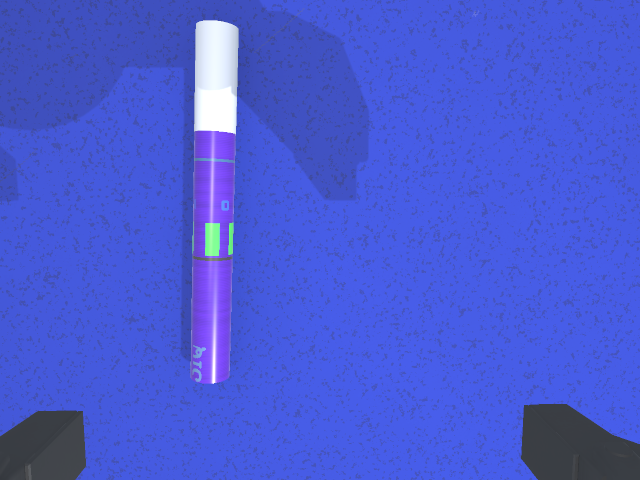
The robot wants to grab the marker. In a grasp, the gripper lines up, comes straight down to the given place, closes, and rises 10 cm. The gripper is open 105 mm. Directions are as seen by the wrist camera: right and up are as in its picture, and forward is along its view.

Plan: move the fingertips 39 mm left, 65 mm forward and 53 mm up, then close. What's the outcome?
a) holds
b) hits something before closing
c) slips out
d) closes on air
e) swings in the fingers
d

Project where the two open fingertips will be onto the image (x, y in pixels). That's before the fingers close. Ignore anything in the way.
[67, 223] and [346, 222]

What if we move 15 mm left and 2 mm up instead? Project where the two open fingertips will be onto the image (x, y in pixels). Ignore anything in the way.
[20, 429] and [459, 423]

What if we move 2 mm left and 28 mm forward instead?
[124, 398] and [474, 393]
